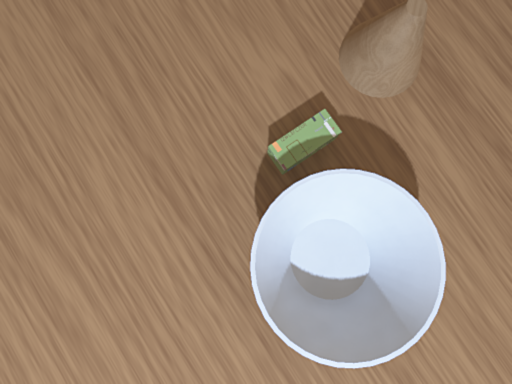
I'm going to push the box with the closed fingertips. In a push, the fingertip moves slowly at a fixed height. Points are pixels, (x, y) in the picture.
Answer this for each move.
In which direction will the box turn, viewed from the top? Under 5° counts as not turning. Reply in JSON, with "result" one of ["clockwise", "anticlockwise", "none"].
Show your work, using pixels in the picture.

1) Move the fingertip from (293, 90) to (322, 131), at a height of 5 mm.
Center of mass: (303, 142)
Looking along the push, its line passes 25 mm left of the center of mass.
Pushing on the left turns it clockwise.
Answer: {"result": "clockwise"}
